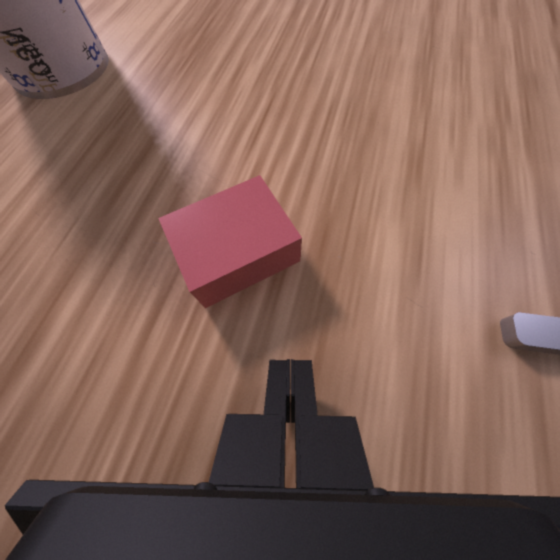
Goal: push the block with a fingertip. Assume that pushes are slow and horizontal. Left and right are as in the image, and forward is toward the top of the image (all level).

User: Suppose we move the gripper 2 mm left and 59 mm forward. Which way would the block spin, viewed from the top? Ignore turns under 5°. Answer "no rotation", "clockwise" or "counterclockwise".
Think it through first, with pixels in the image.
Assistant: The push goes from [290, 371] to [284, 244].
In the image, it goes mostly up.
The center of mass is at [233, 240].
The push's line passes right of the center of mass.
Pushing up, right of the center of mass, turns it counterclockwise.
Answer: counterclockwise

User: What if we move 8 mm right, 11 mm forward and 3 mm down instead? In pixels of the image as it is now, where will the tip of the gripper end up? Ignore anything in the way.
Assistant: [308, 345]
